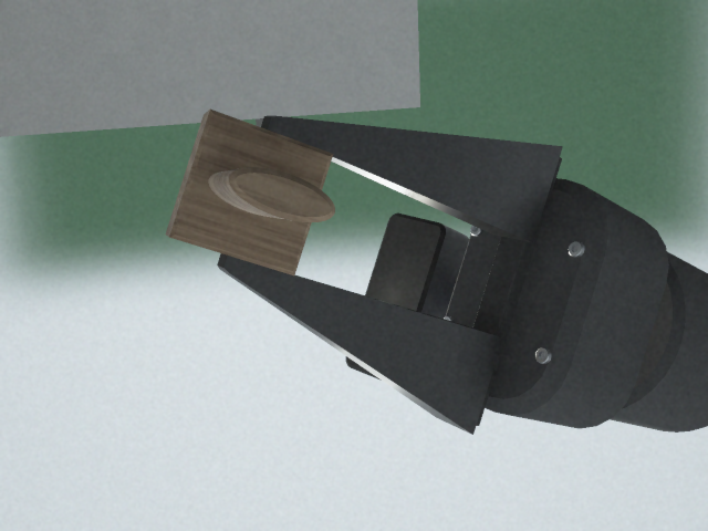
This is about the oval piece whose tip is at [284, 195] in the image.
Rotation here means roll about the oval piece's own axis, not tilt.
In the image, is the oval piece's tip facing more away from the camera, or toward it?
Toward
